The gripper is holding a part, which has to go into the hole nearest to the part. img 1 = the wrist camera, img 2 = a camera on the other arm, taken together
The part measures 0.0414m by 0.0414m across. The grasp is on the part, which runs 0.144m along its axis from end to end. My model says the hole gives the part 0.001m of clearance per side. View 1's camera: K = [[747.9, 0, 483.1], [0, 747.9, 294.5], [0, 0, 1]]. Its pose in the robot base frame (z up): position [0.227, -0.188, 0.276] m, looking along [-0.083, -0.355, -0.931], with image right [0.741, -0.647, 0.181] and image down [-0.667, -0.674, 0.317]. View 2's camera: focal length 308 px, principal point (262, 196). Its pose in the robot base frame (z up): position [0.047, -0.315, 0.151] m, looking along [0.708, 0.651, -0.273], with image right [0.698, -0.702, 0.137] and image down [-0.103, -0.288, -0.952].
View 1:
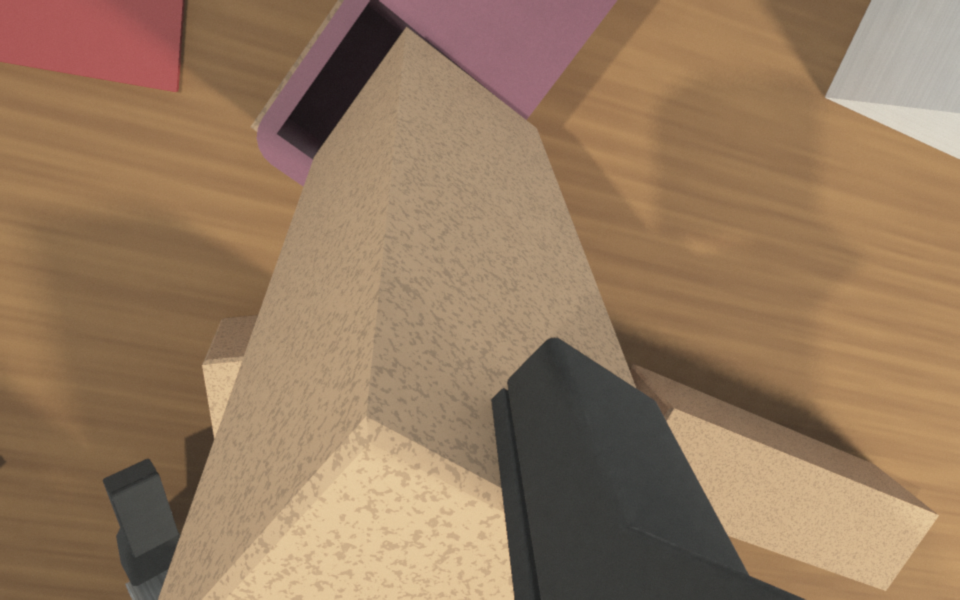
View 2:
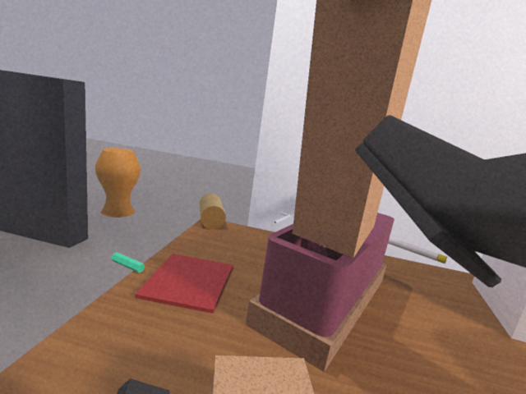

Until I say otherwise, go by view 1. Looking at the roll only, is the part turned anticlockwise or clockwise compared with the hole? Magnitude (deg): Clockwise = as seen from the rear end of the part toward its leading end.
anticlockwise, 1°
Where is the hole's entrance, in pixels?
(392, 117)
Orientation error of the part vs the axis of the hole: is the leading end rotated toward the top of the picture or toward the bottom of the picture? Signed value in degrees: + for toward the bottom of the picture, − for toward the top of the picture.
-13
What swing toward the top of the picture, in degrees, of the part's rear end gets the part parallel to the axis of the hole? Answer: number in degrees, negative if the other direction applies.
13
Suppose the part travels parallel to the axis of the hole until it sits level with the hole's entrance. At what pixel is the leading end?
(421, 137)
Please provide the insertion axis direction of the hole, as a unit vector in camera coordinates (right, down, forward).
[-0.18, -0.32, 0.93]
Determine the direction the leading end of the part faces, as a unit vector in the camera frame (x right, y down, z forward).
[-0.07, -0.52, 0.85]
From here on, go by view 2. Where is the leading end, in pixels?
(333, 231)
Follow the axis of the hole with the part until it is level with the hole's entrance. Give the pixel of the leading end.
(331, 243)
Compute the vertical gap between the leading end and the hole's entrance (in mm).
9 mm
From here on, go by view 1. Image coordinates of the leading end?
(425, 141)
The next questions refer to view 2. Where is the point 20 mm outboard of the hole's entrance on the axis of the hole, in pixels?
(323, 212)
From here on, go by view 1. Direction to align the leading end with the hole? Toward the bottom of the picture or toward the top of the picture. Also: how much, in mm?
up, 5 mm
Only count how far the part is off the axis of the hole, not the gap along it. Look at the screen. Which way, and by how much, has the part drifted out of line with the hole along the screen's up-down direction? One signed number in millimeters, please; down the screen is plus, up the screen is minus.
+5 mm
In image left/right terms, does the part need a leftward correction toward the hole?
Yes
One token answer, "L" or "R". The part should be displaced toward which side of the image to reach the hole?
L
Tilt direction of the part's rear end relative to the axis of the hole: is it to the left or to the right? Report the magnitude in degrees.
left, 6°
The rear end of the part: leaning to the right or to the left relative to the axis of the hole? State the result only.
left
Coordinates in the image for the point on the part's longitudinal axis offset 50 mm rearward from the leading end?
(425, 225)
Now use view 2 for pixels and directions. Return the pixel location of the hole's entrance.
(318, 239)
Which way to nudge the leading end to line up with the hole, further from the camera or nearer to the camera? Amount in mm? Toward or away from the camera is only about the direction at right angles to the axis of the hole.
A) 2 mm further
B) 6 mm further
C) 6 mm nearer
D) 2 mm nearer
A
